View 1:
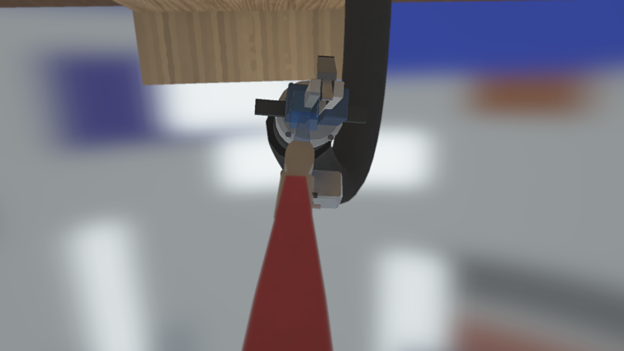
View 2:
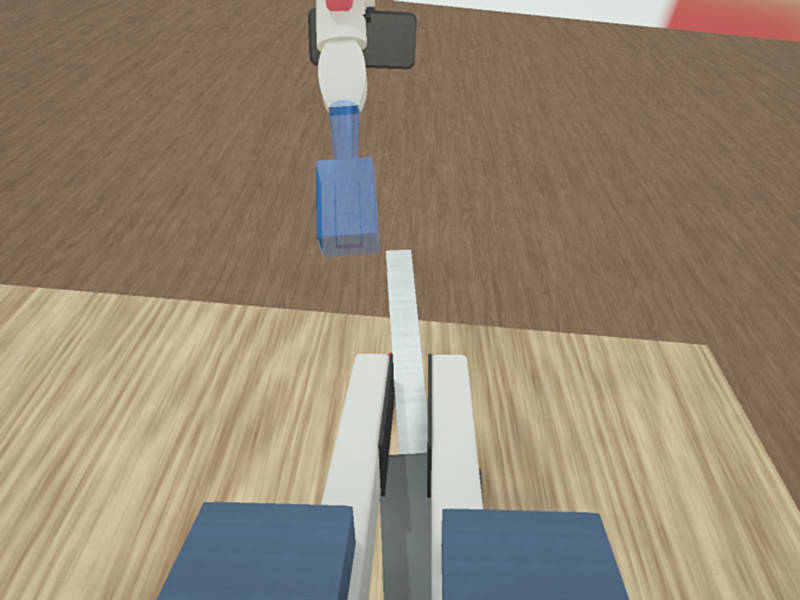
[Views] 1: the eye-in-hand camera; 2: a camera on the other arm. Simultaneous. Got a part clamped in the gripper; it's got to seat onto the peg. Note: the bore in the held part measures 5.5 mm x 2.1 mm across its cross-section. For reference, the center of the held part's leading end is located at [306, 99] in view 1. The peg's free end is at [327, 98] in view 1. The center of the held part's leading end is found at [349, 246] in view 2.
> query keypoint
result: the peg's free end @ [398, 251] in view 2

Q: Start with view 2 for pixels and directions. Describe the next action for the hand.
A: Tilt the part's tail end 15 degrees further from the camera, pivoting on its leading end. Twist it 3 degrees anticlockwise, as seen from its tail end. Move the part 10.6 mm to the right. Then push it straight on.
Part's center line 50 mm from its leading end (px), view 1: [298, 164]
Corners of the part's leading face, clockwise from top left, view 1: [293, 89], [320, 92], [318, 109], [292, 106]
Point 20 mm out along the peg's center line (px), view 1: [328, 110]
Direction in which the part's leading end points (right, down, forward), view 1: [0.05, -0.66, 0.75]
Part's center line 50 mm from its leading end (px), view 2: [342, 67]
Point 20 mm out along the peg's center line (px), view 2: [393, 189]
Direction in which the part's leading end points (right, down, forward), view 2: [0.07, 0.93, -0.36]
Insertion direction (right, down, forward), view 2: [0.06, 0.80, -0.60]
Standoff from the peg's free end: 1.7 mm
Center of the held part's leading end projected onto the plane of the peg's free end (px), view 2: [349, 252]
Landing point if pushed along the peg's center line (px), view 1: [306, 98]
